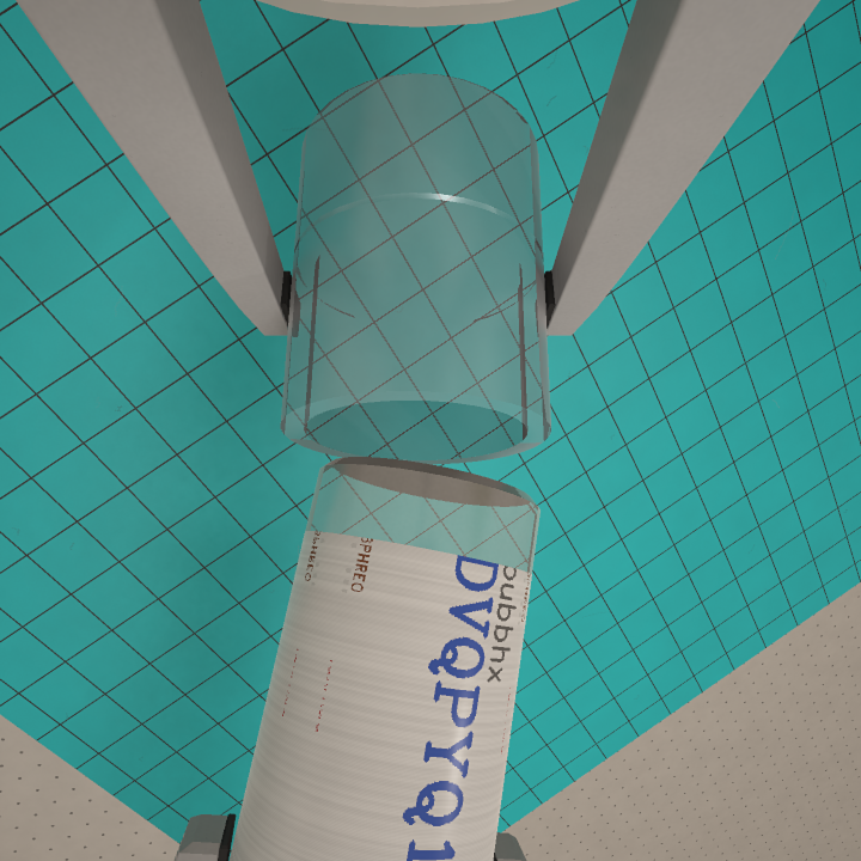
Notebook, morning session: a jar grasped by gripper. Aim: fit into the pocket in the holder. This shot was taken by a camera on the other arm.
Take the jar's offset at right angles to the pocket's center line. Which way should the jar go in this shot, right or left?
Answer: It should go left.

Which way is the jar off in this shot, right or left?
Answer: It's off to the right.

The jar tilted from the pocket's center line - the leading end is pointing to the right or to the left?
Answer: Right
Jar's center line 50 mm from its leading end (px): (384, 732)

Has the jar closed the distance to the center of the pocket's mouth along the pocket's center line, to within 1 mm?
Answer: No
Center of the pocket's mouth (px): (415, 435)
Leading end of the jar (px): (430, 484)
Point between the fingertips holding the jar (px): (362, 837)
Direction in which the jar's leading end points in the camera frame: [0.18, -0.95, 0.24]
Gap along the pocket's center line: 11.3 mm

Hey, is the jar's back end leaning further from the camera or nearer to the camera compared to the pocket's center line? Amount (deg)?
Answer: Further, 1°

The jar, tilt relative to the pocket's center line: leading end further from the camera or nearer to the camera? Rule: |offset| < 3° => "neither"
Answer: neither
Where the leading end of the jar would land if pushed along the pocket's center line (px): (430, 434)
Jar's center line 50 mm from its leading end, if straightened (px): (428, 738)
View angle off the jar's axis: 81°
